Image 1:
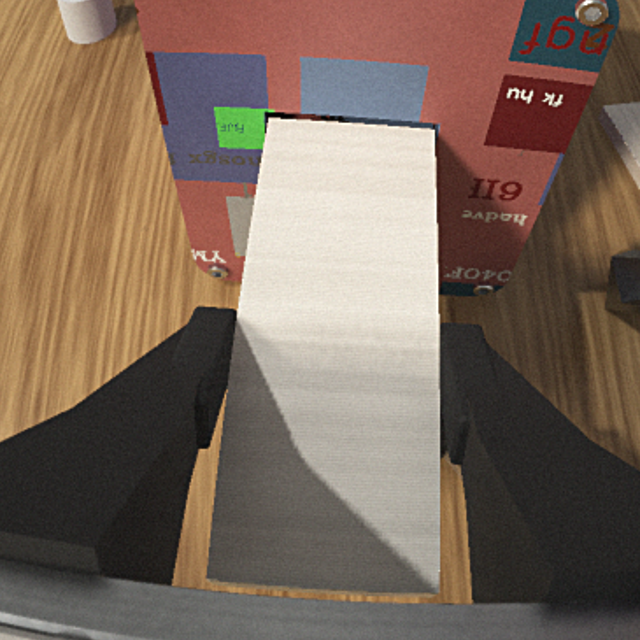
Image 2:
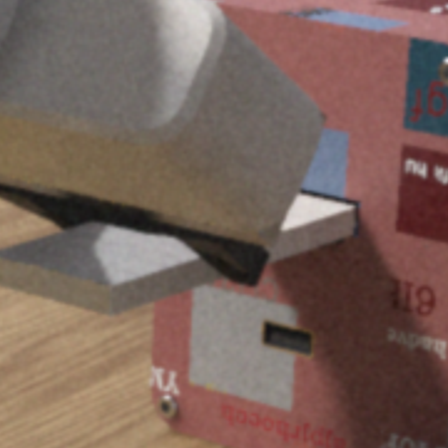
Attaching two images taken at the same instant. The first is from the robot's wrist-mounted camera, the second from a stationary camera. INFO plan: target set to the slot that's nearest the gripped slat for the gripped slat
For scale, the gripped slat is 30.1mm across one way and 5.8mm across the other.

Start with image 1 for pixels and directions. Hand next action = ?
It's lined up and straight, so guide it straight in.
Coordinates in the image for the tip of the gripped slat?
(350, 133)
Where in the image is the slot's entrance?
(351, 131)
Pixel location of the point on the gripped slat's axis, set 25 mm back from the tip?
(343, 246)
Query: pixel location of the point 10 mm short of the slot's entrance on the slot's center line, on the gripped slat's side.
(348, 172)
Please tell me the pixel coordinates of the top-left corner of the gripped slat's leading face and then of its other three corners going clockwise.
(268, 117), (434, 128), (430, 149), (270, 138)
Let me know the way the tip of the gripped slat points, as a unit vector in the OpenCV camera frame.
[0.03, -0.86, 0.51]
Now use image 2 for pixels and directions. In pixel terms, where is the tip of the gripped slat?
(294, 206)
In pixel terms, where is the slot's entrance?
(295, 205)
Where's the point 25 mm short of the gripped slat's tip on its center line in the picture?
(223, 229)
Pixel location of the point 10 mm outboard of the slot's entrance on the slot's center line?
(267, 213)
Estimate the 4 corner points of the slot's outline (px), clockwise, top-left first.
(234, 174), (359, 202), (357, 236), (233, 208)
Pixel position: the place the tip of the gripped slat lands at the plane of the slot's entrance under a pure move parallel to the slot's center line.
(295, 206)
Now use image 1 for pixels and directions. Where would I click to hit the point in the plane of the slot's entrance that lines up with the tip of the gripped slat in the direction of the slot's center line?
(350, 132)
